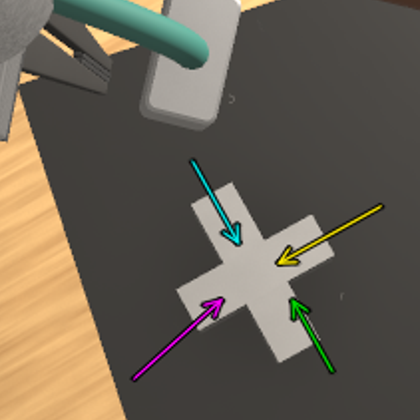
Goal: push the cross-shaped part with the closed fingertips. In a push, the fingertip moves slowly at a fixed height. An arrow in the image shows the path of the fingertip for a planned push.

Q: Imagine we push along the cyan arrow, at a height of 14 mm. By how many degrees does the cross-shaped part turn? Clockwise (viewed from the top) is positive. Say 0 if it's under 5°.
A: 0
